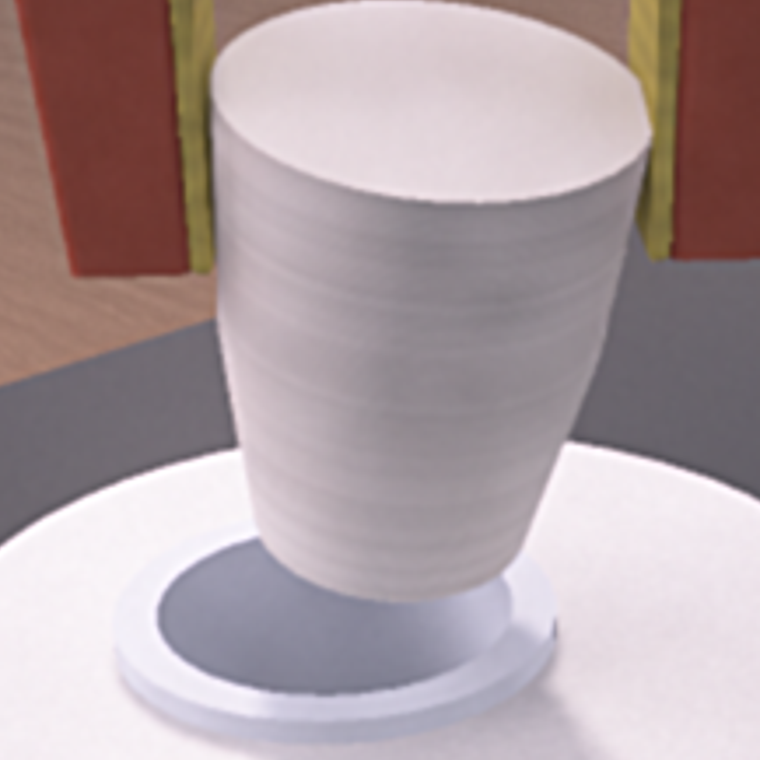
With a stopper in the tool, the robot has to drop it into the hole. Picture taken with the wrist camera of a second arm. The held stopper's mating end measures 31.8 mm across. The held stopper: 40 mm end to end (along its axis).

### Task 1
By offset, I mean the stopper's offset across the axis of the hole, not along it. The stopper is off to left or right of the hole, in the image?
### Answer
Right
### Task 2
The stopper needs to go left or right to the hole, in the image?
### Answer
Left
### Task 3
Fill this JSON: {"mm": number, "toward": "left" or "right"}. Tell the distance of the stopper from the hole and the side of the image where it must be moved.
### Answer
{"mm": 5.4, "toward": "left"}
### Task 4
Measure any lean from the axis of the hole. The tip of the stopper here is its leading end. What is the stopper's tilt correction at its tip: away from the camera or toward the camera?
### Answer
The tip needs 12° toward the camera.
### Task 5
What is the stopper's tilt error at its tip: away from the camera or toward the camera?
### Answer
The tip is off by 12° away from the camera.
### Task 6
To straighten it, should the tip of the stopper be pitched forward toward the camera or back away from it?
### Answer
The tip should be pitched forward toward the camera.
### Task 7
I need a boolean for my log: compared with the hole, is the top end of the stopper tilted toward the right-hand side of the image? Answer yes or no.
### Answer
yes
